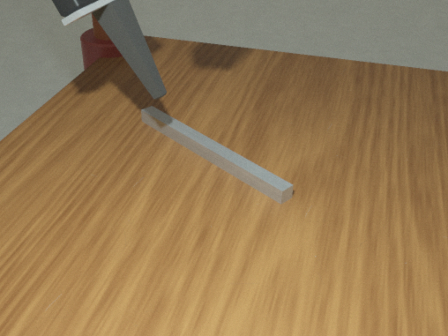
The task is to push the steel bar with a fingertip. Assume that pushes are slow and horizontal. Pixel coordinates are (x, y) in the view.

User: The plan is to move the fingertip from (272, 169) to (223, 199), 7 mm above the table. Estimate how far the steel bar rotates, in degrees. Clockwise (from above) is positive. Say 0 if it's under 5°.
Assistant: 29
